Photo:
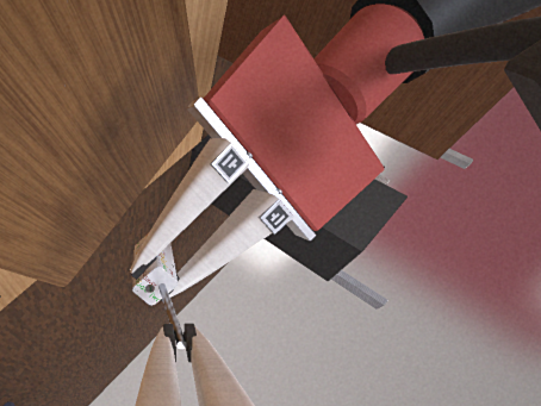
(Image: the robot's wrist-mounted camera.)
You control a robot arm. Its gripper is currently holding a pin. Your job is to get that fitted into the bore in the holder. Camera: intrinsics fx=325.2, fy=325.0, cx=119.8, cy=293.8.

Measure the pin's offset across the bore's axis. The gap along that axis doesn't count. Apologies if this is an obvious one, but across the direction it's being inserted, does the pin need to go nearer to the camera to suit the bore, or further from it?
further
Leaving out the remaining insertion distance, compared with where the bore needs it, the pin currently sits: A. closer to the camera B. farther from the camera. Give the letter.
A
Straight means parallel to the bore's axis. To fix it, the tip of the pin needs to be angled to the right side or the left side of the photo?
It needs to be angled to the right side.
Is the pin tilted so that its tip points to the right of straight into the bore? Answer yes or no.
no
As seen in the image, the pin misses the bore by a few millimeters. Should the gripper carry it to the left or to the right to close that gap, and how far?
To the left, 9.1 mm
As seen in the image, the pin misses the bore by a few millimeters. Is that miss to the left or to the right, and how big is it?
To the right, 9.1 mm
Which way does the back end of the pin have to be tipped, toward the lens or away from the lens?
Away from the lens
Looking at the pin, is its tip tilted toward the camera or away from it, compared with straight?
away
